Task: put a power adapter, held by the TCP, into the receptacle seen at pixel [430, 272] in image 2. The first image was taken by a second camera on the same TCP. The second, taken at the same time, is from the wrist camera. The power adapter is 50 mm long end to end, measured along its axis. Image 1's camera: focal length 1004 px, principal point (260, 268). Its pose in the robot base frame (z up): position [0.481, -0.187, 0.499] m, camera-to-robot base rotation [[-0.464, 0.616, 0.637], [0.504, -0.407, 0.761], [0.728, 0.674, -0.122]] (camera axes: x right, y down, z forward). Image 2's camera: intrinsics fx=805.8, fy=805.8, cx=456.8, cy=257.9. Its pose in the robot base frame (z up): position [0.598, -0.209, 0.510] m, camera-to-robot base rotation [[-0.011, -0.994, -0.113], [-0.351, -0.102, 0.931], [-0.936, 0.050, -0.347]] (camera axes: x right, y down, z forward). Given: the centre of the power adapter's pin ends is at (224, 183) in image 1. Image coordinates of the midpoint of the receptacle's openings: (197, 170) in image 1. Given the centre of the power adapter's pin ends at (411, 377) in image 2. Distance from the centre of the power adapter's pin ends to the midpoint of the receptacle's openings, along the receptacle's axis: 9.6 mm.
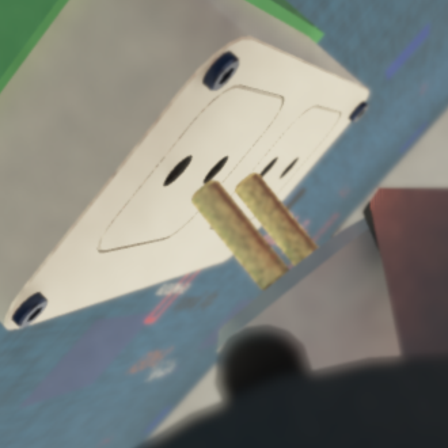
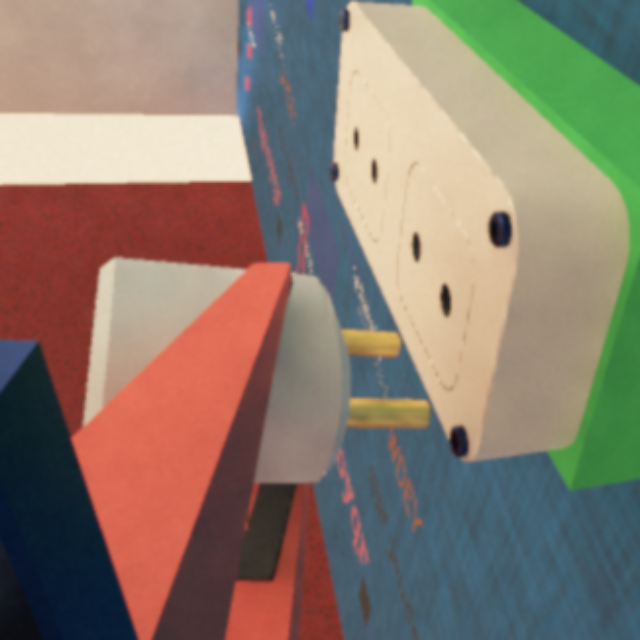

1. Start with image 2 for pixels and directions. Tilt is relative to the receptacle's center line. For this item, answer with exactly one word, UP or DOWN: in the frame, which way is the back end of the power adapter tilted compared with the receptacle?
UP

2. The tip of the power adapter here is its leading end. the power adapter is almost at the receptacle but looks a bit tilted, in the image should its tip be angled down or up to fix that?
its tip should be angled up.

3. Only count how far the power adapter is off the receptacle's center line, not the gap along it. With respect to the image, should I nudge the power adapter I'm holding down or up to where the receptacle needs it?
up

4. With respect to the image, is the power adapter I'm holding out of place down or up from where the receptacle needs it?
down

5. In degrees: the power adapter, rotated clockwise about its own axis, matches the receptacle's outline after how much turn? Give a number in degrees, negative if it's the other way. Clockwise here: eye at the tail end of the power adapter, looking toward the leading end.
2

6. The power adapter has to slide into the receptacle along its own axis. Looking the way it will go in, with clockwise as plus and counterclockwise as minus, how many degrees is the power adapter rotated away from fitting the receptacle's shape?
-2°

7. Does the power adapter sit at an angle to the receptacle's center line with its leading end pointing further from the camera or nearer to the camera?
further

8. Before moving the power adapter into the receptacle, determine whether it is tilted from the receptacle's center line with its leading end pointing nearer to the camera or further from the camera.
further

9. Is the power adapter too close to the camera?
Yes.

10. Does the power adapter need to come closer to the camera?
No.

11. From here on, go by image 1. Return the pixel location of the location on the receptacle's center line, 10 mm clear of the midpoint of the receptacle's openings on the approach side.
(243, 212)

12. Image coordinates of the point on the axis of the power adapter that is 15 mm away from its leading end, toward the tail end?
(294, 270)

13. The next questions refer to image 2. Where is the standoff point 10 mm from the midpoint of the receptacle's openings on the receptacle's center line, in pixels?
(379, 275)

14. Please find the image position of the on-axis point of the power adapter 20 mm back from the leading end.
(293, 372)

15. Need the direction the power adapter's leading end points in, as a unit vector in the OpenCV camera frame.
[0.91, 0.10, 0.40]

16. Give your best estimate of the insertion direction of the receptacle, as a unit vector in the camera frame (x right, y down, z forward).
[0.94, -0.05, 0.35]

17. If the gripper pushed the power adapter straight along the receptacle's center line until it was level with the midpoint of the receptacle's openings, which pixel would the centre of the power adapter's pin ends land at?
(464, 372)

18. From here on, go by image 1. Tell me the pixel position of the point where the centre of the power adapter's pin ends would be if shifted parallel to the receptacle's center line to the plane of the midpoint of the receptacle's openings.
(174, 137)
